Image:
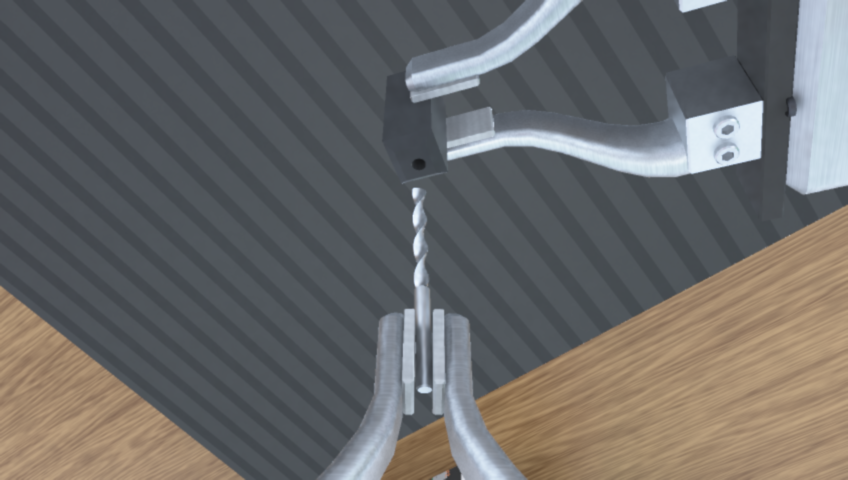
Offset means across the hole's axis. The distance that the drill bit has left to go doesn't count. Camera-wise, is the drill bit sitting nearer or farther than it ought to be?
farther
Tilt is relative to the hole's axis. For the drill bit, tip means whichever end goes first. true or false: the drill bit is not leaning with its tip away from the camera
true
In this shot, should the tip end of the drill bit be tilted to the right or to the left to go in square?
It should be tilted to the right.
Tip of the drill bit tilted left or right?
Left
